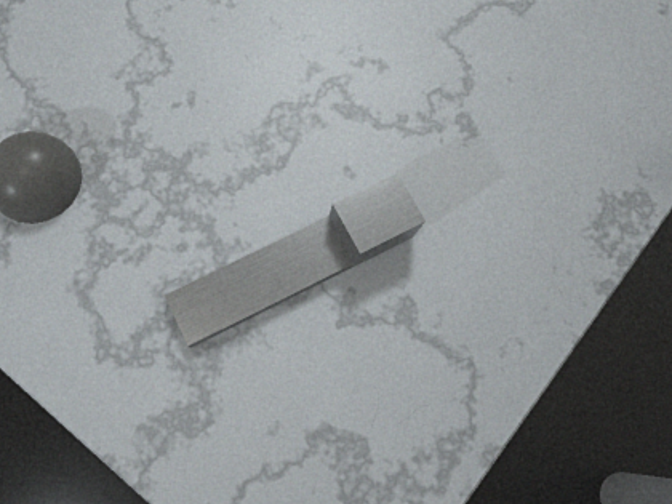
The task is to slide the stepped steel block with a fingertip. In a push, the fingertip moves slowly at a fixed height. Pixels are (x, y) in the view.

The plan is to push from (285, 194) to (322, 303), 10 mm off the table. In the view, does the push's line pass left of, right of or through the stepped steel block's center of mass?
Left of it

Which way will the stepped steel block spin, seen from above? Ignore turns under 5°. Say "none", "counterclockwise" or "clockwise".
counterclockwise
